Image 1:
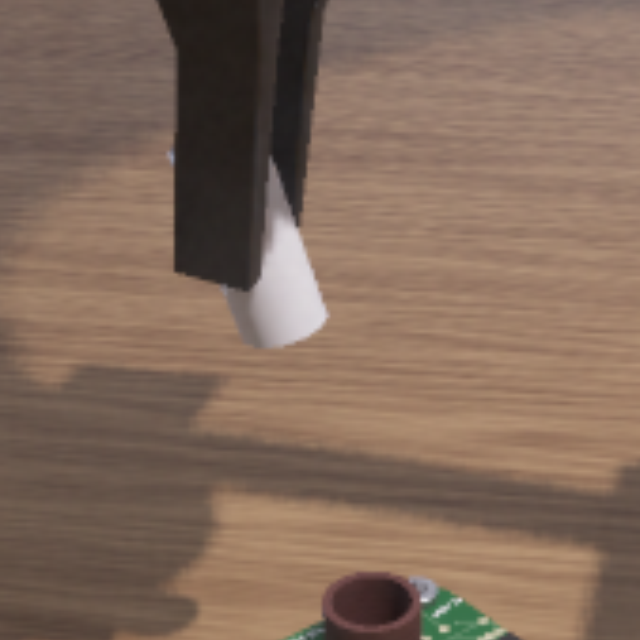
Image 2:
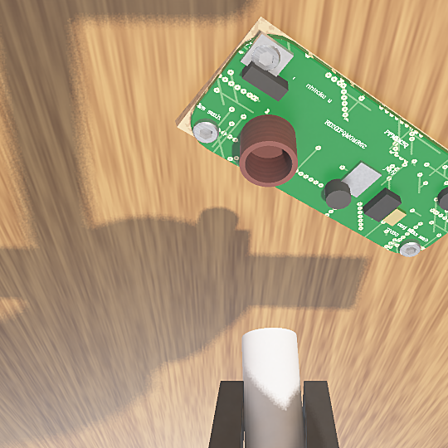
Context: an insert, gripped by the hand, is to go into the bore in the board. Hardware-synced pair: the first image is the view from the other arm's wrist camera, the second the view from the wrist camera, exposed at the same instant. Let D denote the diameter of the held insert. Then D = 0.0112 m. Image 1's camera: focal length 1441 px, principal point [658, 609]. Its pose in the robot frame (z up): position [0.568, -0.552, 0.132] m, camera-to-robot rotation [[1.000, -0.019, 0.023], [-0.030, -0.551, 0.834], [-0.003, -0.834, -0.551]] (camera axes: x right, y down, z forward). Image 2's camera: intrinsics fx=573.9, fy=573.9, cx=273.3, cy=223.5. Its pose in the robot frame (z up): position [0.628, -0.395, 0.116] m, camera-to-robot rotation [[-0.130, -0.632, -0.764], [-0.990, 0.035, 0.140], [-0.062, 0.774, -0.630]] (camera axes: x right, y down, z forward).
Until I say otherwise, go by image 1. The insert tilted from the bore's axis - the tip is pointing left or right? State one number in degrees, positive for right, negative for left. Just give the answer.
+15.1

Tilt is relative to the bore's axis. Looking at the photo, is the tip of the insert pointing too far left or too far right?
It's pointing too far right.
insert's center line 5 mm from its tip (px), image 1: [271, 290]
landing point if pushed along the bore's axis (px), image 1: [303, 589]
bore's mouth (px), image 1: [372, 600]
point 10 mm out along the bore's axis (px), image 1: [370, 546]
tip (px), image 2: [269, 337]

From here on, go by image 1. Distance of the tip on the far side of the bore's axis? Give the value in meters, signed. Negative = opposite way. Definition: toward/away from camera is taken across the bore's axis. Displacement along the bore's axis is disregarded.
+0.0036

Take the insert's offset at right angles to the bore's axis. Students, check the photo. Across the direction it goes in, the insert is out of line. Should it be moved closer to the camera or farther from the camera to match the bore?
Closer
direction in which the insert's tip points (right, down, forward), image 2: [-0.05, -0.86, 0.50]
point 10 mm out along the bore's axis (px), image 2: [269, 191]
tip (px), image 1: [284, 325]
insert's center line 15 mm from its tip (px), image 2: [273, 413]
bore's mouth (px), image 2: [268, 164]
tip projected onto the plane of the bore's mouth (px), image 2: [266, 196]
